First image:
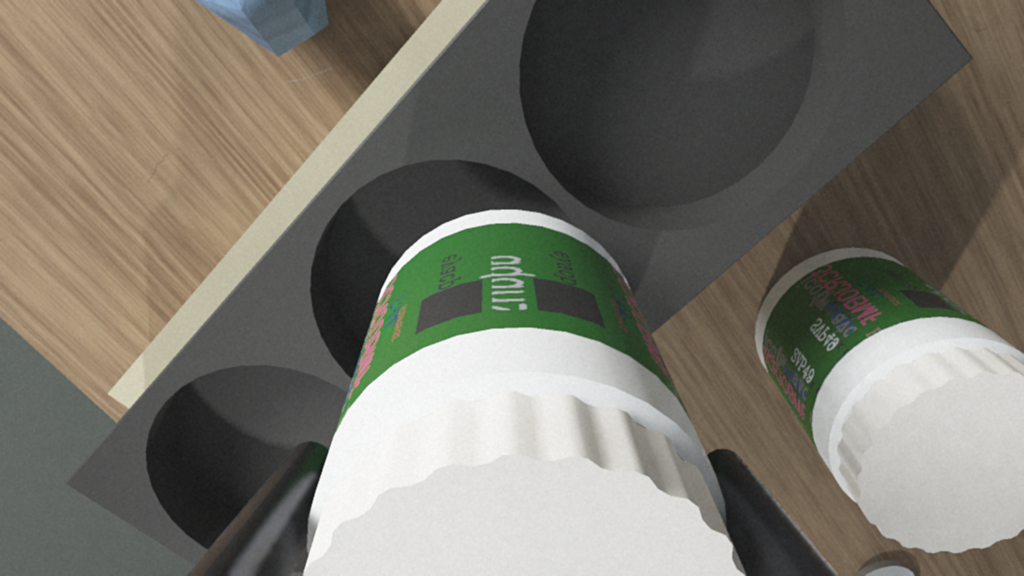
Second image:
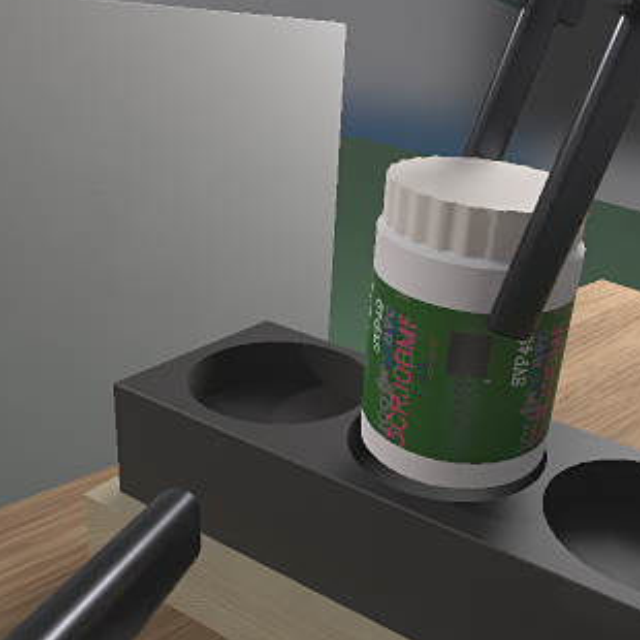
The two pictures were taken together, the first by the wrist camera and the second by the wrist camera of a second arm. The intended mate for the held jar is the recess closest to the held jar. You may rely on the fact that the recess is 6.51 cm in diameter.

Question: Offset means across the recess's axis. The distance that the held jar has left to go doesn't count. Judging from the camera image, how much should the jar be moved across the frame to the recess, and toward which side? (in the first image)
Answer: 12 mm toward the left

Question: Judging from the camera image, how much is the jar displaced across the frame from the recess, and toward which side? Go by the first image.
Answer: 12 mm toward the right

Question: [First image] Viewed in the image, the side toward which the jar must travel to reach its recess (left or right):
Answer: Left

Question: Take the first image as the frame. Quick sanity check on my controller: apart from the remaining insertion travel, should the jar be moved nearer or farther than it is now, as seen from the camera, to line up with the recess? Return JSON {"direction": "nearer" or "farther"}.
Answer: {"direction": "nearer"}

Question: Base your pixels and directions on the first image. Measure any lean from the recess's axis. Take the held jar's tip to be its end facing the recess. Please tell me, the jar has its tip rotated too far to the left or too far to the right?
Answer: Too far to the left.

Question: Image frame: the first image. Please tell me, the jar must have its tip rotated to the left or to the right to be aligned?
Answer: To the right.
